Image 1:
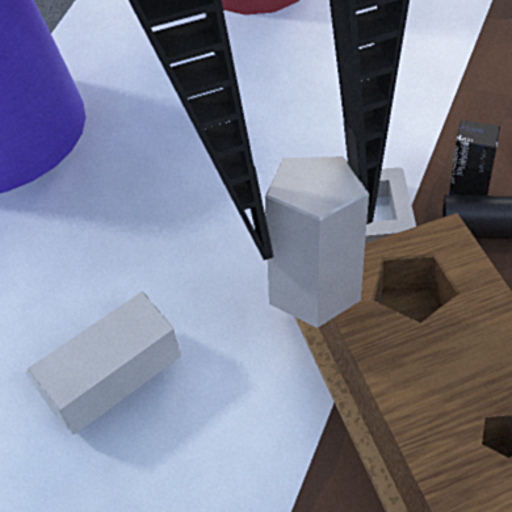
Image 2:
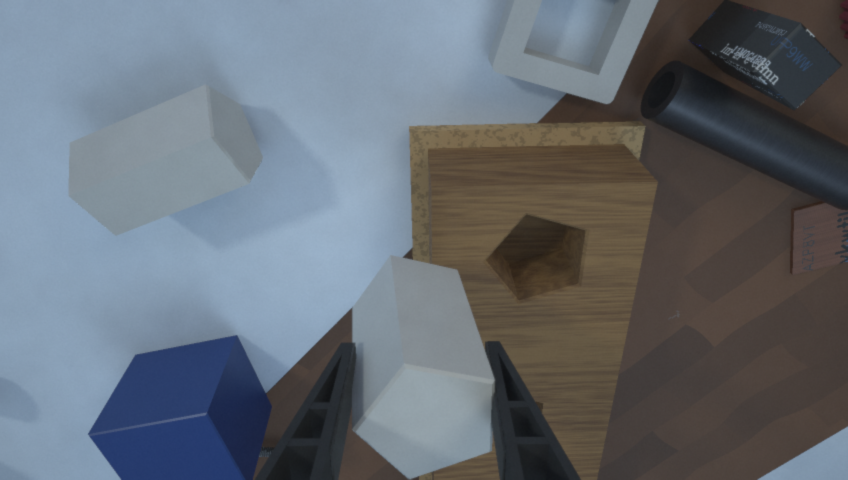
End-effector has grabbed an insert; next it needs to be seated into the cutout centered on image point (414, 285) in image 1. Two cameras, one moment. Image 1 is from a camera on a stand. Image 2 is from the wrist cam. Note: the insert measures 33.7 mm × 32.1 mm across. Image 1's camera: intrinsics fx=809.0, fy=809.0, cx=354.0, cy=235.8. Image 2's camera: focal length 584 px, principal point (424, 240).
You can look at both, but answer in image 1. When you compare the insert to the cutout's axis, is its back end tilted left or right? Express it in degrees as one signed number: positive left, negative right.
-2

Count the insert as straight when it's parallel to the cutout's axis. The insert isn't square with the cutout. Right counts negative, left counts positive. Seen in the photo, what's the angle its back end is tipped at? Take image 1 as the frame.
-2°

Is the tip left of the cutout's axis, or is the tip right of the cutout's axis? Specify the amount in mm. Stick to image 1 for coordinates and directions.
38.8 mm left

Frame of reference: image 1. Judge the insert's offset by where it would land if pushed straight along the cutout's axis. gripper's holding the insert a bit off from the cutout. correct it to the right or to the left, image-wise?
to the right

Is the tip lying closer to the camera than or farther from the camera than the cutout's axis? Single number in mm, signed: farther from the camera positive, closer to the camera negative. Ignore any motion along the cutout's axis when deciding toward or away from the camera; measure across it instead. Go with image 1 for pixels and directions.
-19.6

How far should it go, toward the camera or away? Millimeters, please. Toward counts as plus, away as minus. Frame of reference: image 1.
-19.6 mm

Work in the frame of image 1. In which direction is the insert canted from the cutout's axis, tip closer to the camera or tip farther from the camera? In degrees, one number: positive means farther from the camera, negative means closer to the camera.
-7

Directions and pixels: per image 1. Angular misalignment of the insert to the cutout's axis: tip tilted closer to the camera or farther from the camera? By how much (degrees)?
7° closer
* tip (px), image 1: (314, 292)
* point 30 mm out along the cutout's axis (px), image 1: (418, 237)
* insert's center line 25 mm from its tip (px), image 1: (315, 244)
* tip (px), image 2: (410, 301)
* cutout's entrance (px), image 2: (539, 260)
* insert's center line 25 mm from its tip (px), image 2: (418, 350)
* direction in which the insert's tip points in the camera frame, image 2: [-0.11, -0.42, 0.90]
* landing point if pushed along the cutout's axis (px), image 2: (410, 266)
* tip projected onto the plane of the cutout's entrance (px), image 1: (315, 322)
